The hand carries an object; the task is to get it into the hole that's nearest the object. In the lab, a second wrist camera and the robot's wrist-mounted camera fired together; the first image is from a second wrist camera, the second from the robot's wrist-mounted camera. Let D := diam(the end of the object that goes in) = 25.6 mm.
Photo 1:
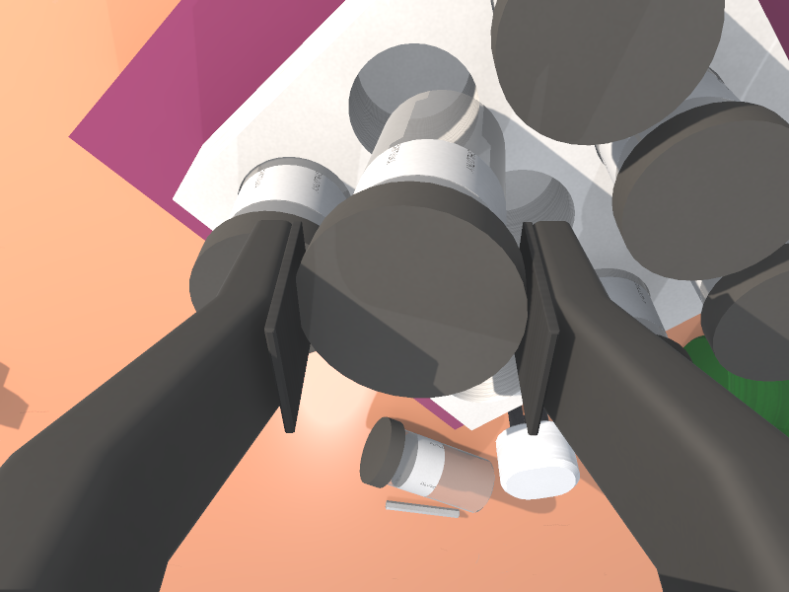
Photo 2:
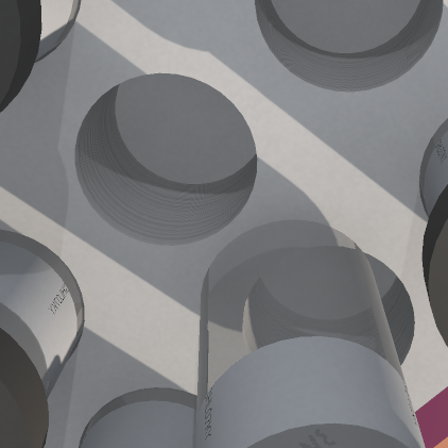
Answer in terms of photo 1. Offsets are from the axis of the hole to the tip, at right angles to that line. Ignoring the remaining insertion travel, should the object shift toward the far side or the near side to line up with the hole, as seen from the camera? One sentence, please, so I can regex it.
It should shift toward the near side.

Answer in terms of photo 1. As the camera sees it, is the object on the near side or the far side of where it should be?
the far side

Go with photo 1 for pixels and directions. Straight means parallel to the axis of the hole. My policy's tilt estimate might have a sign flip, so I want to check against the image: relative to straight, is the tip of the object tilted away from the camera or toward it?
The tip is tilted away from the camera.

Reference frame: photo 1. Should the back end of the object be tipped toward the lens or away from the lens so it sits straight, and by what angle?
Away from the lens, 6°

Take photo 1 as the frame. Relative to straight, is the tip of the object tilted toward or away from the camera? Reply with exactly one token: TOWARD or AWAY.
AWAY

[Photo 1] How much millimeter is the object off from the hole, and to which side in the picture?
5.5 mm to the right

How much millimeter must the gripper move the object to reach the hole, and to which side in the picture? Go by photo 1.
5.5 mm to the left

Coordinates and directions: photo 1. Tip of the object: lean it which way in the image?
Left

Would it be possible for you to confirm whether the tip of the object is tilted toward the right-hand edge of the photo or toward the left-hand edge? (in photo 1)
It is tilted toward the right-hand edge.
